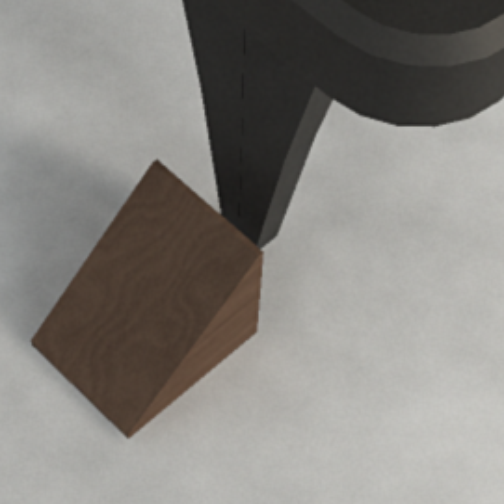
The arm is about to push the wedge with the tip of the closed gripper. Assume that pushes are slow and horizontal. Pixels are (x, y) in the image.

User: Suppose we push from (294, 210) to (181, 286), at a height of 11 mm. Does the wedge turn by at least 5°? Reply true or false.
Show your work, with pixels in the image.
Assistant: In the image, it goes mostly left.
The center of mass is at (162, 297). Projected to the push's height, it's at (162, 304).
The push's line passes through the center of mass.
Pushing left, through the center of mass, slides it with almost no turn.
Answer: false
